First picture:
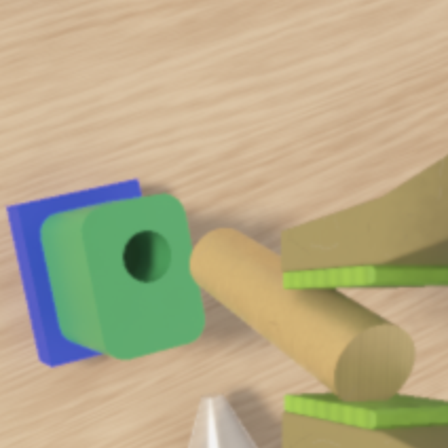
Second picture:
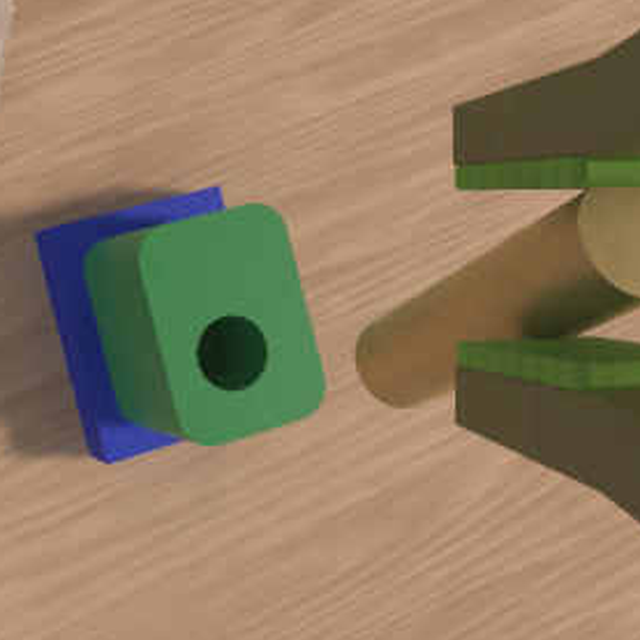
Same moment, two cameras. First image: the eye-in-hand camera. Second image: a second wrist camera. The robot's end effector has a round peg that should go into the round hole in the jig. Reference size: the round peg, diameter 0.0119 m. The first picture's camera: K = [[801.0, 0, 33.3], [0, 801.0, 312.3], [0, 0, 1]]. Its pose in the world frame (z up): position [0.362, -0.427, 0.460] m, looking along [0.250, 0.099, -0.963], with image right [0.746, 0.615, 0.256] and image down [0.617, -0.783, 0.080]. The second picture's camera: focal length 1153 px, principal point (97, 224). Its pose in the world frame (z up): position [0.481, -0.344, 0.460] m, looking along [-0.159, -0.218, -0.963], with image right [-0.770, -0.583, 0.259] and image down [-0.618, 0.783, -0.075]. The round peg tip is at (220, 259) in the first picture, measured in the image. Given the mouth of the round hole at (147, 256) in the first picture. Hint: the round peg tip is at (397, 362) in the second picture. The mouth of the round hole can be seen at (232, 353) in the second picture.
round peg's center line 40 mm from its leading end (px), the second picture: (600, 255)
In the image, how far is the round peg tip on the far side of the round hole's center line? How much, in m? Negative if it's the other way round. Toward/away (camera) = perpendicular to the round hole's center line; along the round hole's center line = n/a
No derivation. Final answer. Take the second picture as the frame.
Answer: 0.0045
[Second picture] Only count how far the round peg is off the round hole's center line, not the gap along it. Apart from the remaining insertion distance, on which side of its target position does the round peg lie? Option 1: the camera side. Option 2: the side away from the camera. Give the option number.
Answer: 2
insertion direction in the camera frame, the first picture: [-0.26, -0.08, 0.96]
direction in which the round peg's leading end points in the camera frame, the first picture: [-0.23, -0.37, 0.90]
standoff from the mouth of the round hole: 0.0446 m
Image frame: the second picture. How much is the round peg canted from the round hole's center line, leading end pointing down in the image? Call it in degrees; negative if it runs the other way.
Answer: 17
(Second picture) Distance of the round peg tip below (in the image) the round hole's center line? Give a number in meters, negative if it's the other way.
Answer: -0.0006
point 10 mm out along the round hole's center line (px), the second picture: (256, 355)
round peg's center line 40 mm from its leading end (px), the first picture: (352, 351)
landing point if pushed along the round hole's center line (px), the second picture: (258, 351)
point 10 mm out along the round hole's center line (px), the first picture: (164, 257)
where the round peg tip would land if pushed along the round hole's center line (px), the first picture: (129, 256)
